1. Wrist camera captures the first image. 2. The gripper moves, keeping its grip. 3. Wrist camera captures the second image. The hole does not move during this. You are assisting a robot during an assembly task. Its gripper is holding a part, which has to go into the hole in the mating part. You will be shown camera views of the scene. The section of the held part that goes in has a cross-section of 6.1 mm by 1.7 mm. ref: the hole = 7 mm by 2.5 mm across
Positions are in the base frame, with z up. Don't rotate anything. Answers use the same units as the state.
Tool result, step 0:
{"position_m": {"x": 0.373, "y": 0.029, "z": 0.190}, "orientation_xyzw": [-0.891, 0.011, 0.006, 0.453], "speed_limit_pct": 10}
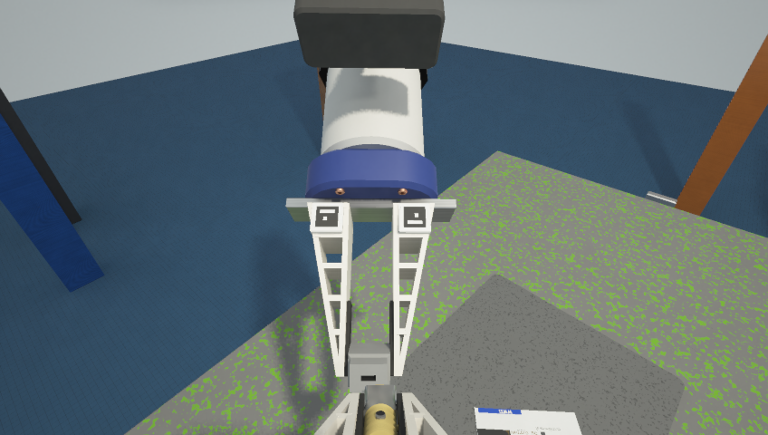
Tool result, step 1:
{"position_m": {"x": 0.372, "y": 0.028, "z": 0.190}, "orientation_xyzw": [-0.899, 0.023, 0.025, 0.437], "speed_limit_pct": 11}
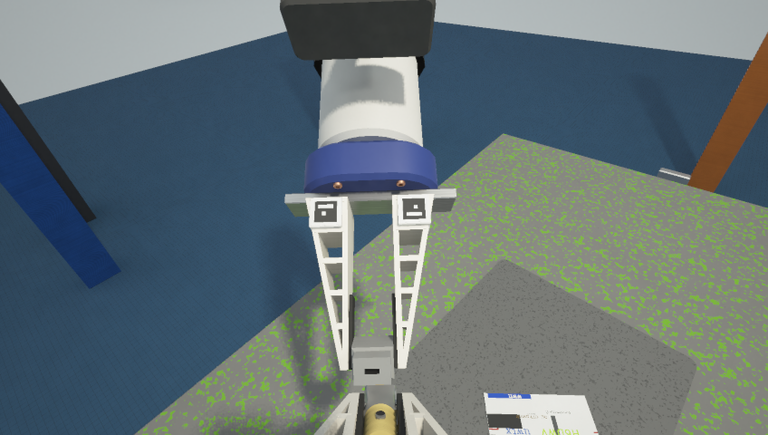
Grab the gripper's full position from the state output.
{"x": 0.372, "y": 0.028, "z": 0.190}
